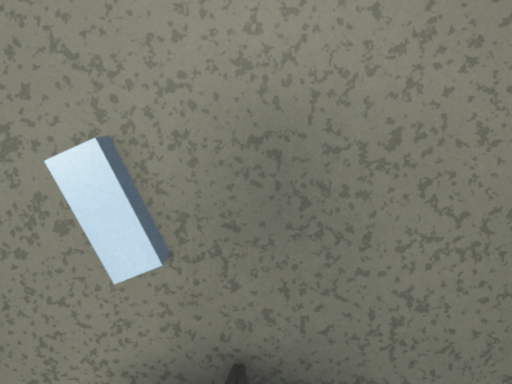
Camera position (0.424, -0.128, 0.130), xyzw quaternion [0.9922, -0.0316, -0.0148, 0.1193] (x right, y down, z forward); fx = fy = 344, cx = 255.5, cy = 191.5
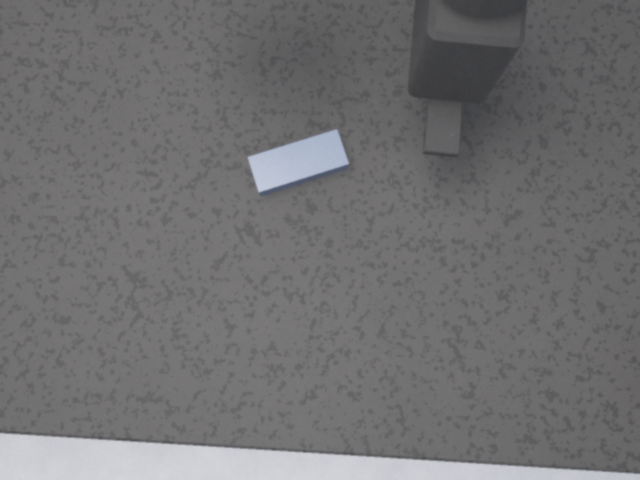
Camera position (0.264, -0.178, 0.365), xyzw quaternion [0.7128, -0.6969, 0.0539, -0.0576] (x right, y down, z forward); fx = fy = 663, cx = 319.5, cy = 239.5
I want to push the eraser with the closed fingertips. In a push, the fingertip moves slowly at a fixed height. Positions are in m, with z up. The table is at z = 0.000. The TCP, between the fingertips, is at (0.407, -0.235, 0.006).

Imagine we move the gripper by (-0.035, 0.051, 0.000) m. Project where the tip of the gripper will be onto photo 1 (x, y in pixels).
(139, 261)

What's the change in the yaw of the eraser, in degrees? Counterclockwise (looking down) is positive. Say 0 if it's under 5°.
0
